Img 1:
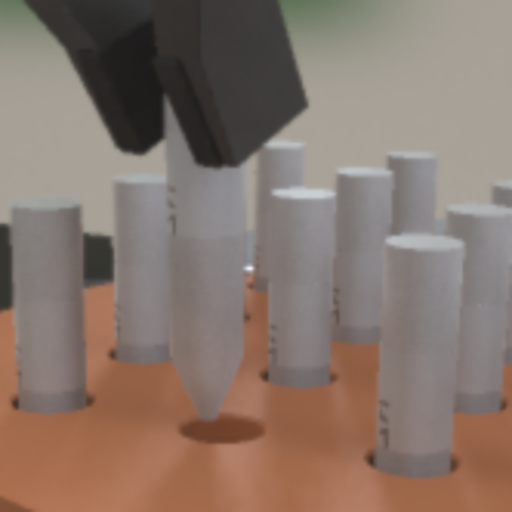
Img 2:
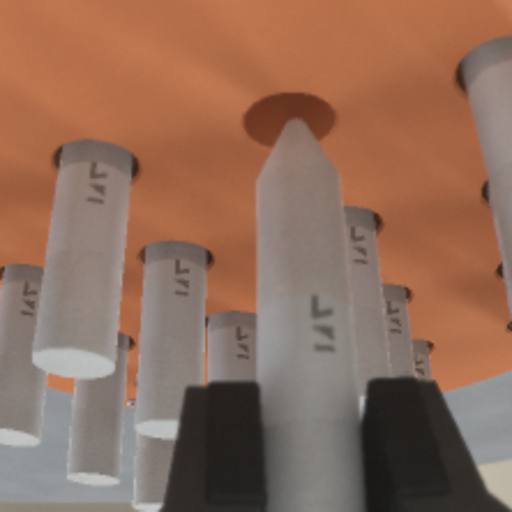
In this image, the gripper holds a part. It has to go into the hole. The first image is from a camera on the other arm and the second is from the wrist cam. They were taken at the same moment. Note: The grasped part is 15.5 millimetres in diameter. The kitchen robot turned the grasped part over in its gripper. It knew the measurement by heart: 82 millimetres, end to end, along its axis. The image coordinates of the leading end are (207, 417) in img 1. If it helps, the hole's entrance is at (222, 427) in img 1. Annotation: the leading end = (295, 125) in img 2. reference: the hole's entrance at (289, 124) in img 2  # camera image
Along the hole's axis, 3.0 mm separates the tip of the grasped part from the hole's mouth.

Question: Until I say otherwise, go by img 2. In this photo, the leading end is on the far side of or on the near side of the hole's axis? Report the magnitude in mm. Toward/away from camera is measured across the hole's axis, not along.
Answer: Near side, 3.5 mm
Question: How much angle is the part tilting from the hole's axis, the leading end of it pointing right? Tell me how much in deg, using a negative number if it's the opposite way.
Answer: 1
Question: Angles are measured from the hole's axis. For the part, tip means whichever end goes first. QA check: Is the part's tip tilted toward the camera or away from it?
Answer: The tip is tilted 2° away from the camera.
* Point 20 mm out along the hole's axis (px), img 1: (223, 339)
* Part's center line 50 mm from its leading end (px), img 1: (205, 186)
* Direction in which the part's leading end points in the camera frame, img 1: [-0.02, 0.95, 0.32]
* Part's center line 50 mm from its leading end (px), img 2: (307, 366)
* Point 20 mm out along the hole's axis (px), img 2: (294, 209)
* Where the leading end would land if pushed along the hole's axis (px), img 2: (294, 113)
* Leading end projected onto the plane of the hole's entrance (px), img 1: (207, 430)
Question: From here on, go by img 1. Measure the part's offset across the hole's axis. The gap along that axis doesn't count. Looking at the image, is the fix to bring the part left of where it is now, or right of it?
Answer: The fix is to bring it right.
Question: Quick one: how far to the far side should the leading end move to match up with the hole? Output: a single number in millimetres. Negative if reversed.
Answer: 1.9
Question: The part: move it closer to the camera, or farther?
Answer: Farther
